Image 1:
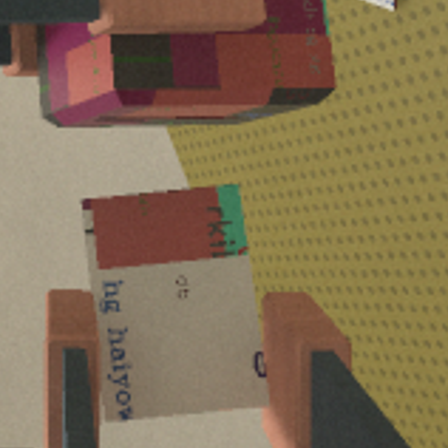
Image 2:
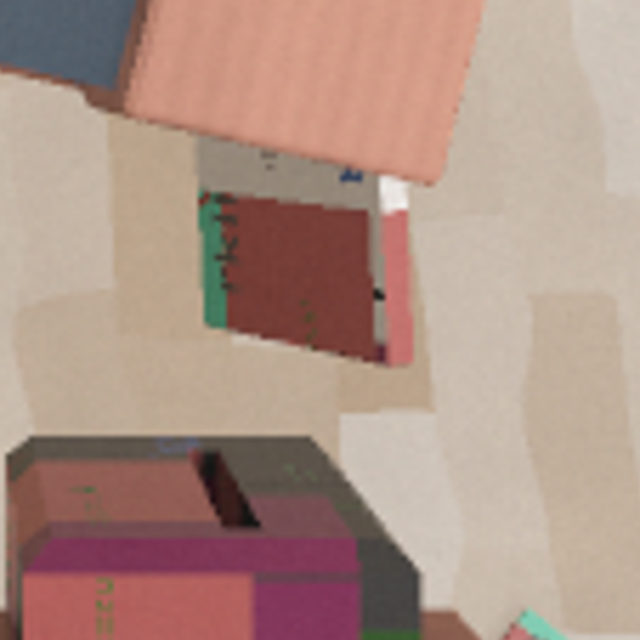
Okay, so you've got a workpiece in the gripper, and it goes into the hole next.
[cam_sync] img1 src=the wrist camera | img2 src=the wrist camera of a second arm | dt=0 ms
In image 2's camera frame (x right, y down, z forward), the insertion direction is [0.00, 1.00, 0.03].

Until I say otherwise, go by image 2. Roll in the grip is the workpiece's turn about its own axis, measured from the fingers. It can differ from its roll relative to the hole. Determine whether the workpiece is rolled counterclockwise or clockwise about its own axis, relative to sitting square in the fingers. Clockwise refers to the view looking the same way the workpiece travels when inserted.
counterclockwise
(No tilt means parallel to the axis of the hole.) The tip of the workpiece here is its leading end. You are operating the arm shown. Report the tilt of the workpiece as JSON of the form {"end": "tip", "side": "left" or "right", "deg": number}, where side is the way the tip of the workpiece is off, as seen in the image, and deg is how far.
{"end": "tip", "side": "right", "deg": 3}
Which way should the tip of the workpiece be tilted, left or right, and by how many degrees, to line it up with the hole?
Left, 3 degrees
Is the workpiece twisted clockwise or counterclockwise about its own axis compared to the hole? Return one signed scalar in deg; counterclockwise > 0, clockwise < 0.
25
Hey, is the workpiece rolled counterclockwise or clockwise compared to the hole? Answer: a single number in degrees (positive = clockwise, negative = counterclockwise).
-25
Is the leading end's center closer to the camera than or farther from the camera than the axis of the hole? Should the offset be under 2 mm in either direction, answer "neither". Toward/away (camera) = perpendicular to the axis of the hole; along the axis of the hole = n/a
neither
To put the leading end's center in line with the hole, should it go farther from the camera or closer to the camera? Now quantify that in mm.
1.0 mm closer
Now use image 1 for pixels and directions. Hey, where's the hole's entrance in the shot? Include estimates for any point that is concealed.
(170, 118)
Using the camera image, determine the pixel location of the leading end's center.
(159, 192)
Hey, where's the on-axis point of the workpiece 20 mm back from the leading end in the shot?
(176, 328)
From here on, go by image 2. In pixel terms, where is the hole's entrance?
(221, 487)
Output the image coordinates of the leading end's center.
(302, 344)
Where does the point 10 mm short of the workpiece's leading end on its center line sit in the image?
(296, 207)
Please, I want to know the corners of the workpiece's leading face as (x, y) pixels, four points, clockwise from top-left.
(204, 326), (227, 323), (414, 364), (389, 367)
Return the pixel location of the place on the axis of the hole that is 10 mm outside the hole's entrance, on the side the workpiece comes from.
(222, 351)
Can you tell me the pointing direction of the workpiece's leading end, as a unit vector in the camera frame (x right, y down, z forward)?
[0.05, 1.00, 0.02]
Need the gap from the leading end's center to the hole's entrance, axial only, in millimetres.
10.5
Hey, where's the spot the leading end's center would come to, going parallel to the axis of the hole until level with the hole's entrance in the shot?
(302, 486)
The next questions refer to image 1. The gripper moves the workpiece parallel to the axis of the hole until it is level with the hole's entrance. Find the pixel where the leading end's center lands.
(153, 123)
